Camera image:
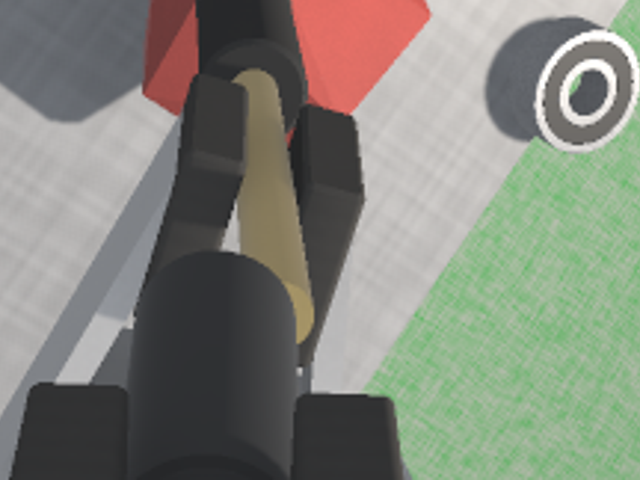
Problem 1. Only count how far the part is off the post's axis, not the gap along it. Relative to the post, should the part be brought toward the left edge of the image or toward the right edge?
It should be brought toward the right edge.
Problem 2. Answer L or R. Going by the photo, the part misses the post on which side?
L
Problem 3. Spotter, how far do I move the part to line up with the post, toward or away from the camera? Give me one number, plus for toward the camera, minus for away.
-4.2 mm
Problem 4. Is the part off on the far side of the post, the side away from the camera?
No
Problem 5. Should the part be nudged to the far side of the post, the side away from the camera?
Yes
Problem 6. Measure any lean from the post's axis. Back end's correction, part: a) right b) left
a
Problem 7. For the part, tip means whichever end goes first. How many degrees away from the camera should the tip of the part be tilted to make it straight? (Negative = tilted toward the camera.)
7°
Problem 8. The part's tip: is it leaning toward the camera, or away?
toward
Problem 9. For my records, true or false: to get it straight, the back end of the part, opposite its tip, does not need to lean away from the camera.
True
